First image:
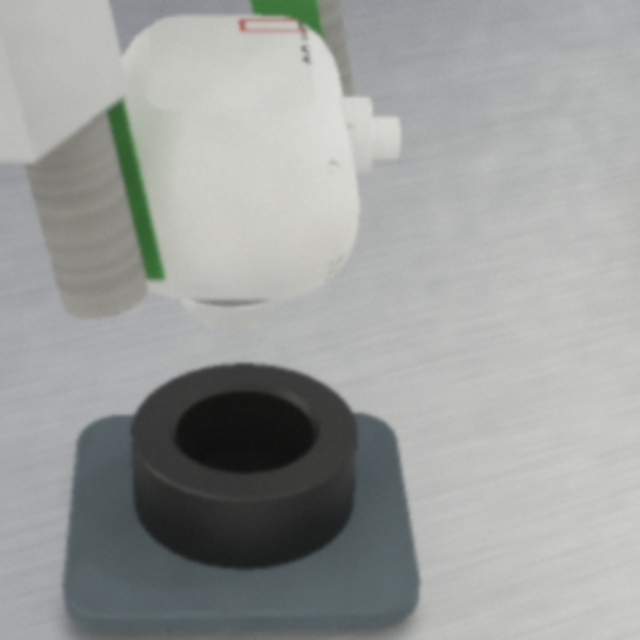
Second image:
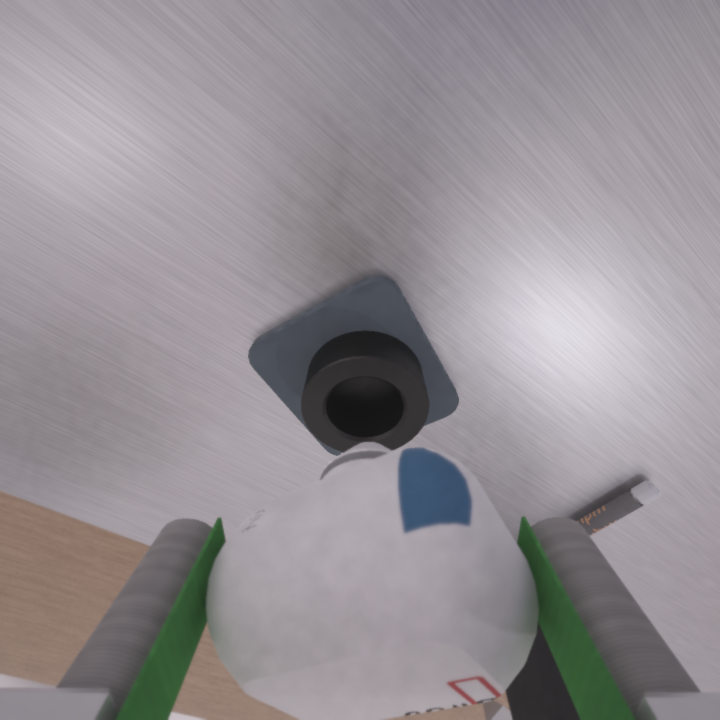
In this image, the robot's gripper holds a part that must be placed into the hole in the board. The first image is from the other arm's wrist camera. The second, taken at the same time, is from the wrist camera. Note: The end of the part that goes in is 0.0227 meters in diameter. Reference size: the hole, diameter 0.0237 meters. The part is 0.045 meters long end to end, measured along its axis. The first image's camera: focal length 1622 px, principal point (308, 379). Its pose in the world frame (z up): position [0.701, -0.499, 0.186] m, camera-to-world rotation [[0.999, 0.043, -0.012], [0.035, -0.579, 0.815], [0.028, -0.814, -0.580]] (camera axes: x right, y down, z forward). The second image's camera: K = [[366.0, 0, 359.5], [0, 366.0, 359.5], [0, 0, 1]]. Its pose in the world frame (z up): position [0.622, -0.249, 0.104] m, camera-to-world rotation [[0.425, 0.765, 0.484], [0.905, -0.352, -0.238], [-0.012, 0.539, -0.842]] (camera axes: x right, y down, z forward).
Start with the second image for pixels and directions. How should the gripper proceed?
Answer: Move the part 1.1 mm to the left and 3.4 mm further from the camera. Then push it straight in.

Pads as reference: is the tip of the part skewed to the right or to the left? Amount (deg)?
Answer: 0 degrees

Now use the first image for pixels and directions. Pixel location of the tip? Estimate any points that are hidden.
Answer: (229, 316)

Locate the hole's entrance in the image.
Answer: (244, 426)

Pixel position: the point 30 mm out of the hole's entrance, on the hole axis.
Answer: (245, 276)

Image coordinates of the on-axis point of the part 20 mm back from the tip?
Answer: (230, 209)

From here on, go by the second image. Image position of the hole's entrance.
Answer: (364, 411)

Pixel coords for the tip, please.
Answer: (369, 455)

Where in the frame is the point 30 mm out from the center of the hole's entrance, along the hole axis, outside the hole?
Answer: (364, 496)

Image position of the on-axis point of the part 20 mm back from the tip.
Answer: (370, 530)

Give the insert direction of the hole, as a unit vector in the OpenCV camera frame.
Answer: [0.01, -0.54, 0.84]

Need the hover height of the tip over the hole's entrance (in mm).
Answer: 20.7

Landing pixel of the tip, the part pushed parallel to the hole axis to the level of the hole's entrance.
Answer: (368, 402)

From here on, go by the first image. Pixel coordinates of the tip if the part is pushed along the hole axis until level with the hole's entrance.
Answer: (230, 417)

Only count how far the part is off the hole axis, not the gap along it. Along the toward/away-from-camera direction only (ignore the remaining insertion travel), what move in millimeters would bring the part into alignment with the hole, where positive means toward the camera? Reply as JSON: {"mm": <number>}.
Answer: {"mm": 2.6}

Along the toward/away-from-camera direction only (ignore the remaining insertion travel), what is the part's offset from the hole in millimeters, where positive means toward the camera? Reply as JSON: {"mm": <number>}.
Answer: {"mm": -2.6}
